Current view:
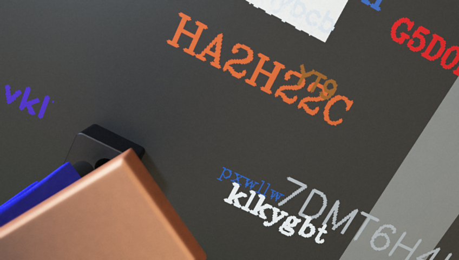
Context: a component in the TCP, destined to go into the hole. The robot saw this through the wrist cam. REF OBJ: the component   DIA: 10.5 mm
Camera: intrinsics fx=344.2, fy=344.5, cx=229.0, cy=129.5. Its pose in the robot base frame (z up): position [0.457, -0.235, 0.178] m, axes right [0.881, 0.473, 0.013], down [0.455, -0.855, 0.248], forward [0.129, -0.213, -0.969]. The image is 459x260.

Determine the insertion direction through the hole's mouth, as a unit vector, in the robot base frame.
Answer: [0.00, 0.00, -1.00]
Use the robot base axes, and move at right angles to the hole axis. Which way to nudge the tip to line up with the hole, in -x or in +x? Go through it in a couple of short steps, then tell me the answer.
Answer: Move right ≈ 6.9 mm, along [0.88, 0.47, 0.00]
Move down in the image ≈ 2.3 mm, along [0.47, -0.88, 0.00]
x: 6.9 × 0.88 + 2.3 × 0.47 = 7.2 mm
Answer: +x
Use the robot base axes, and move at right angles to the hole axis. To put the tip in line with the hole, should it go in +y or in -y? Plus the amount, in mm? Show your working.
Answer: Move right ≈ 6.9 mm, along [0.88, 0.47, 0.00]
Move down in the image ≈ 2.3 mm, along [0.47, -0.88, 0.00]
y: 6.9 × 0.47 + 2.3 × -0.88 = 1.2 mm
Answer: 1.2 mm +y
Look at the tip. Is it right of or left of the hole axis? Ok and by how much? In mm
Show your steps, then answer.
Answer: Tip at [83, 171], hole at [105, 168]
Gap along the axis ≈ 9.4 mm
Pushed straight in, it lands at [90, 164]
Its miss has a component of 14.3 px left
Scale that way ≈ 2.07 px/mm
Offset = 14.3 / 2.07 = 6.9 mm
Answer: 6.9 mm left
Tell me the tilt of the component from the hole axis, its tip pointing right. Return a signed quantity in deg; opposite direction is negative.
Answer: -2
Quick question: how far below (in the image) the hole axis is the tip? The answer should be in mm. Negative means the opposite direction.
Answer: -2.3
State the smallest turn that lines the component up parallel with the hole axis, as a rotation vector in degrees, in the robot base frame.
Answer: [3, -1, 0]
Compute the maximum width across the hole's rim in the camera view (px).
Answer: 23
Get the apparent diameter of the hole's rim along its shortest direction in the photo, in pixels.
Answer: 20
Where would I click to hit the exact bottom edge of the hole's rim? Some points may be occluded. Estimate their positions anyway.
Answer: [106, 179]
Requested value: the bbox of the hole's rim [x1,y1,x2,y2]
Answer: [94, 158, 116, 179]
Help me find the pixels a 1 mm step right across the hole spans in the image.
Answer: 2.1
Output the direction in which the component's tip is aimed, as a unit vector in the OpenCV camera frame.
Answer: [-0.05, -0.21, 0.98]
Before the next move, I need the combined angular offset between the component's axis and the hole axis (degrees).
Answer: 3
